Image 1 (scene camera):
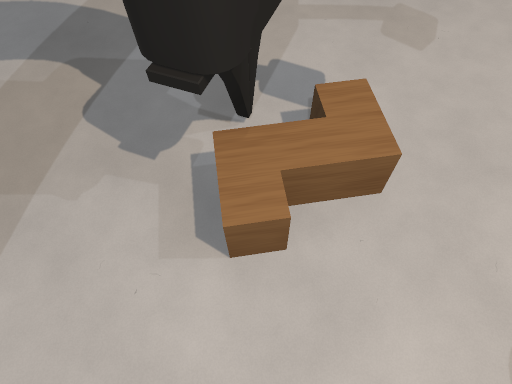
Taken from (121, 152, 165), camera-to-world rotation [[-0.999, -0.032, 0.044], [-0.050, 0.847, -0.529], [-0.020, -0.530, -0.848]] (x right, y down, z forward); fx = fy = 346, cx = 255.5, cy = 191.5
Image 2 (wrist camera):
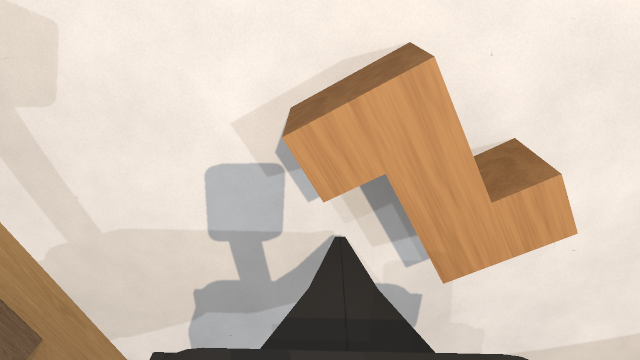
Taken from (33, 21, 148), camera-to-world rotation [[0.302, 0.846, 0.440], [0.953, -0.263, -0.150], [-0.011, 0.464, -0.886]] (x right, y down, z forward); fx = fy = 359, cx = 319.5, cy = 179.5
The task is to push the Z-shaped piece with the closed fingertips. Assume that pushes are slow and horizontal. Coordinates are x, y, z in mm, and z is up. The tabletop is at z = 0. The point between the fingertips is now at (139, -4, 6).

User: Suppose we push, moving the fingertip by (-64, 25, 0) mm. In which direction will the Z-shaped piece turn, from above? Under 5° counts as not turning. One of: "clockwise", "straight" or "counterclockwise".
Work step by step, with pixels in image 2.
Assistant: The push goes from (339, 242) to (355, 103).
In image 2, it goes mostly up.
The center of mass is at (427, 167). Projected to the push's height, it's at (420, 156).
The push's line passes left of the center of mass.
Pushing up, left of the center of mass, turns it clockwise.
Answer: clockwise

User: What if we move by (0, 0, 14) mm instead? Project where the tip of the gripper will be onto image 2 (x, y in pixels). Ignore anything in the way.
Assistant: (340, 260)
